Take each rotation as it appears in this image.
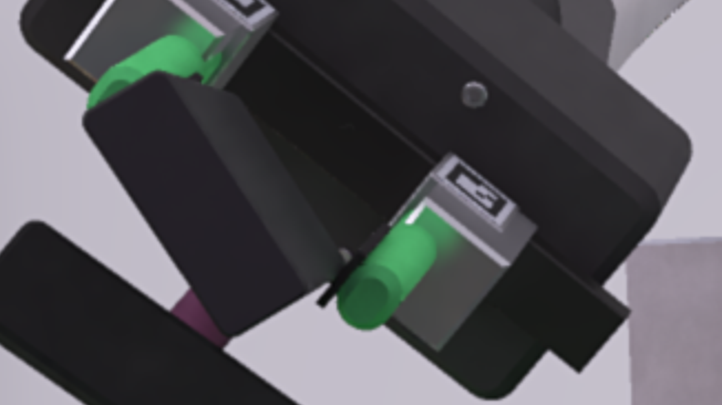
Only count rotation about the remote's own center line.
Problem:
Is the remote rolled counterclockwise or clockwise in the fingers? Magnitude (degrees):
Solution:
clockwise, 19°
